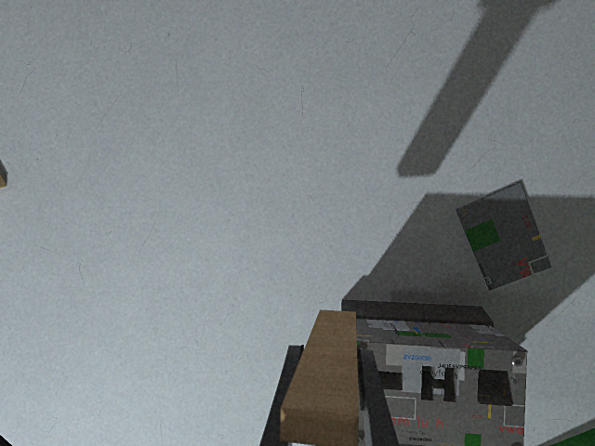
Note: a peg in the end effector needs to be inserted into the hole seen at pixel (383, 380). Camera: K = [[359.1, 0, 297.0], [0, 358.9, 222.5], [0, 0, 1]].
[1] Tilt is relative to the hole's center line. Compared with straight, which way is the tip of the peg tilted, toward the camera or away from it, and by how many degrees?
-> Away from the camera, 2°

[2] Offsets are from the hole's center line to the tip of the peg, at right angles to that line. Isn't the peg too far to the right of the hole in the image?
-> No

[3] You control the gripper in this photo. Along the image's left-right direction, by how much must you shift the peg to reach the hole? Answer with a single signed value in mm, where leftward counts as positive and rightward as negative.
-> -16.0 mm

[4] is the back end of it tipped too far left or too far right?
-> left

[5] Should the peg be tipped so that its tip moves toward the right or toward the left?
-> Its tip should move toward the left.

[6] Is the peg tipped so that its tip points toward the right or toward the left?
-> Its tip points toward the right.

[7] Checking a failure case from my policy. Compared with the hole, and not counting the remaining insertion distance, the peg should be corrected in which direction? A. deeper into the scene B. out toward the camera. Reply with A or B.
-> A

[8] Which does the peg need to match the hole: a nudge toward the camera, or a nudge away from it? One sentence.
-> It needs a nudge away from the camera.
